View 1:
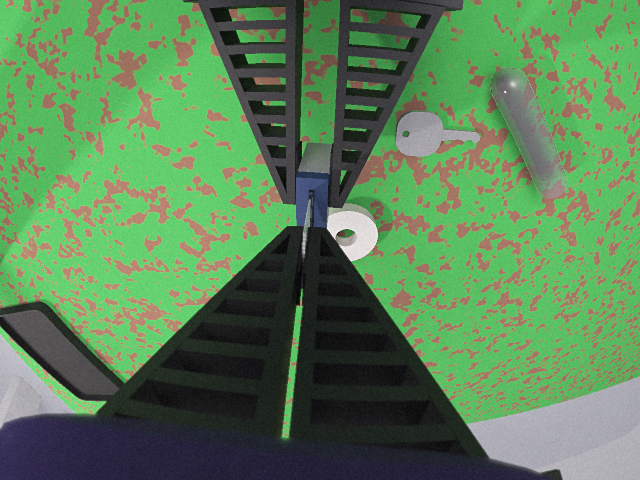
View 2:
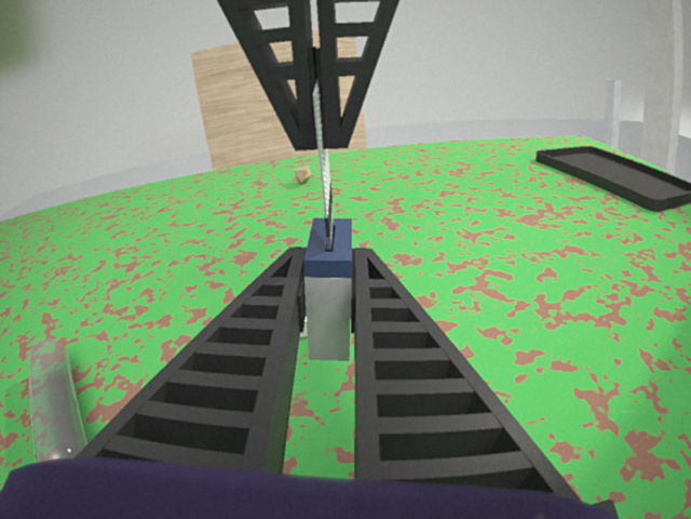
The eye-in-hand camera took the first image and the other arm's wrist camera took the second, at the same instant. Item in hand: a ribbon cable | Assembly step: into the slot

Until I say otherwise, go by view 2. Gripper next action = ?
Swing the ribbon cable's rear end 4° right and 15° away from the camera, pivoting on its tip. Then guide it straight in.
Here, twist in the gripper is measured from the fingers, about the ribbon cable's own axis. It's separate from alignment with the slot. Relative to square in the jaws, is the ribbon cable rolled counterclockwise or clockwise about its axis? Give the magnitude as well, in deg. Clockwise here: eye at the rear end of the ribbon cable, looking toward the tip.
0°
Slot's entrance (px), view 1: (311, 210)
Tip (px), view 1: (310, 213)
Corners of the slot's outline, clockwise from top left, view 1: (309, 190), (314, 190), (313, 229), (308, 228)
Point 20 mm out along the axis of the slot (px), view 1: (305, 242)
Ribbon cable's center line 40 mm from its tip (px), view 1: (303, 260)
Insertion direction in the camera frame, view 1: [0.10, -0.62, 0.78]
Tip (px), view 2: (330, 227)
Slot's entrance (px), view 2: (330, 236)
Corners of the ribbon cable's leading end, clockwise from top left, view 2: (329, 209), (333, 209), (331, 248), (327, 248)
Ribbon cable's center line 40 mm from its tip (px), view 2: (317, 88)
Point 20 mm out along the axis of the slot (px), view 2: (330, 167)
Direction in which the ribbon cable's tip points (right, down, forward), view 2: [0.06, 0.73, 0.68]
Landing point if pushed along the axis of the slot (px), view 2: (330, 237)
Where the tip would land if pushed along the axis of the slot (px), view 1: (311, 209)
